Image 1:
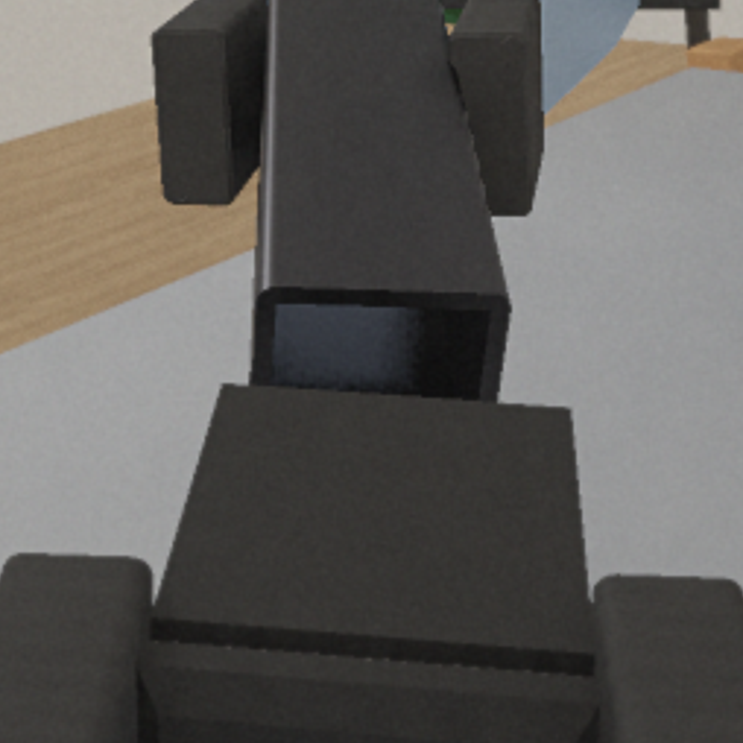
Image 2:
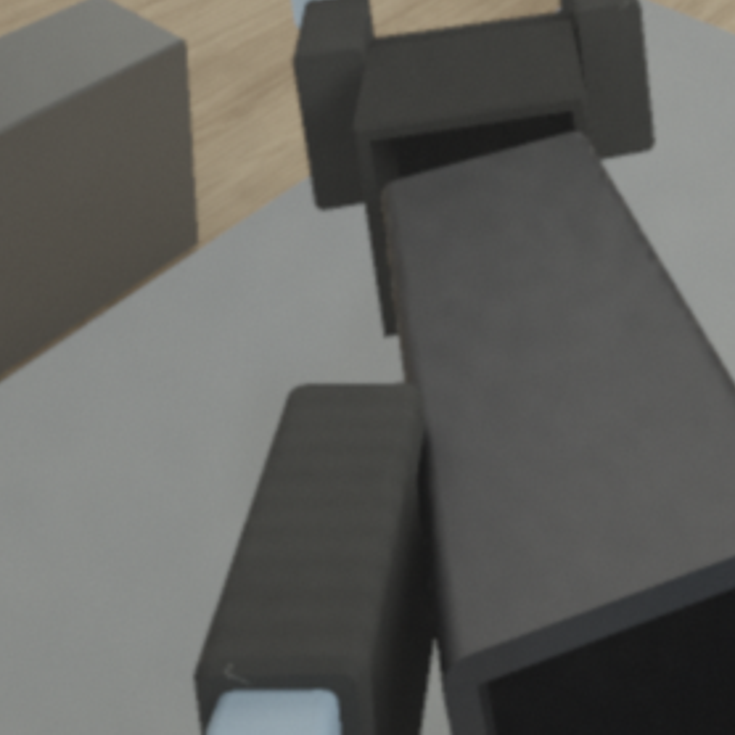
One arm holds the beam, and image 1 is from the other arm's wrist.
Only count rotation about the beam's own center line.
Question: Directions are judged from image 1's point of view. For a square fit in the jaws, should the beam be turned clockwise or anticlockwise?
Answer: Anticlockwise
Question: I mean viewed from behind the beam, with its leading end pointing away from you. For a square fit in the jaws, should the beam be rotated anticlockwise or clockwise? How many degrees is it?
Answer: Clockwise, 10 degrees
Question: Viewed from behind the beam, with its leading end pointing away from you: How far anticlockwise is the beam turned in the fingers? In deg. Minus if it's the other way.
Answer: +10
